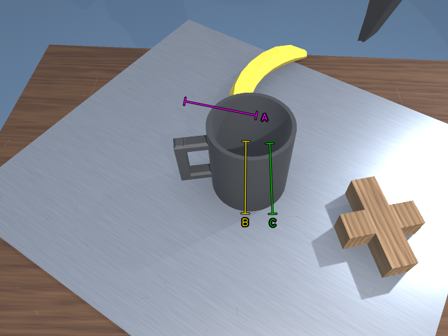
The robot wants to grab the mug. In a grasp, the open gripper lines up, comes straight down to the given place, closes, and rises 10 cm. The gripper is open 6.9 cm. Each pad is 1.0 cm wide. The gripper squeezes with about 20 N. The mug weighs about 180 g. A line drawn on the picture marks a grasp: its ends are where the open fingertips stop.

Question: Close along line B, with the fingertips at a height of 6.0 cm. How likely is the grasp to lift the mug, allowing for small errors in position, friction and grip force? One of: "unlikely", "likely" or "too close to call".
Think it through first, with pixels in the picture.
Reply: Open fingertips: (245, 213) and (245, 141)
Way in: clear.
The fingers overlap it by 1.9 cm from their tips.
Width at the pads: 0.4 cm
Once gripped, the pads press on it head-on.
Weight: about 180 g
Center of mass: (243, 159), 3.3 cm horizontally from the middle of where it's gripped
The pads can hold that.
Answer: likely
